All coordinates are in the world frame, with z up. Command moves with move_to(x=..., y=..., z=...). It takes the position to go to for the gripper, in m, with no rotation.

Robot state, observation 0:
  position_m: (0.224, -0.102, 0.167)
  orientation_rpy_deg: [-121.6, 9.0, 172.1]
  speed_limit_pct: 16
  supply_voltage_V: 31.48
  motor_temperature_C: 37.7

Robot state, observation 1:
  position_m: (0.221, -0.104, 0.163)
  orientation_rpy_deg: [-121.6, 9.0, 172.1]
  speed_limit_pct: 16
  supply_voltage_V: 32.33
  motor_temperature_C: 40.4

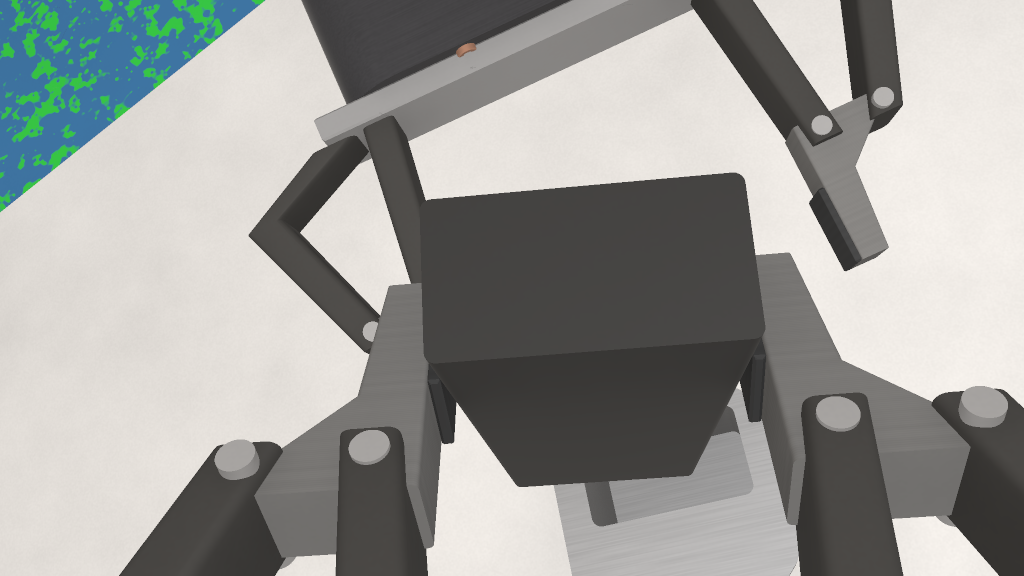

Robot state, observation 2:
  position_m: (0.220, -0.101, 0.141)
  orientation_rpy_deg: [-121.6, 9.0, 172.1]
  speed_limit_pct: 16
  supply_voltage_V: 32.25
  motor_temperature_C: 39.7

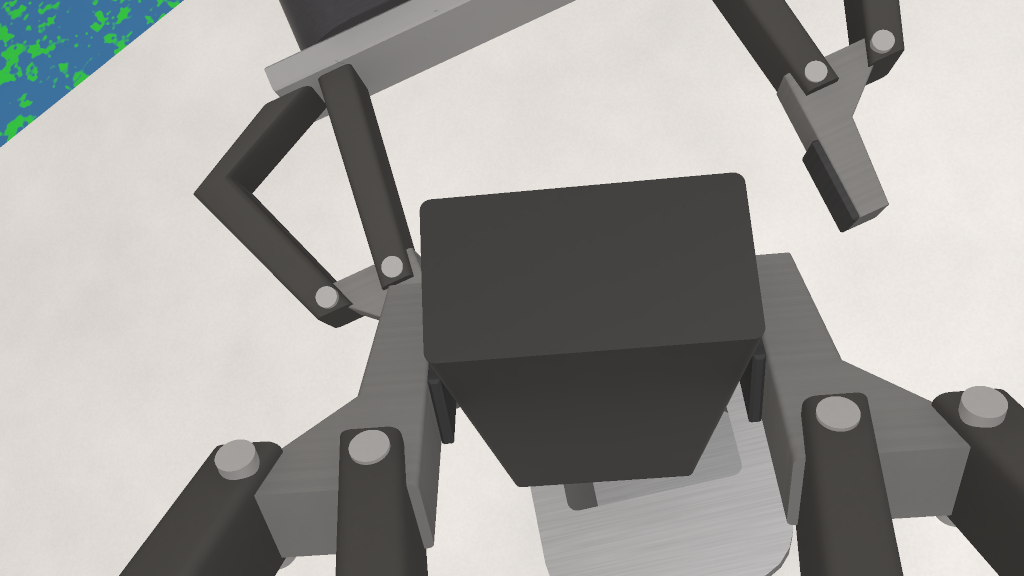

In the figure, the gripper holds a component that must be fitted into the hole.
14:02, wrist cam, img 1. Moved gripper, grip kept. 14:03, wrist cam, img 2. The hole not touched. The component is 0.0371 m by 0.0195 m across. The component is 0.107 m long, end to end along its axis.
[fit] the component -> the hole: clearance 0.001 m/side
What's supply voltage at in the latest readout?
32.25 V
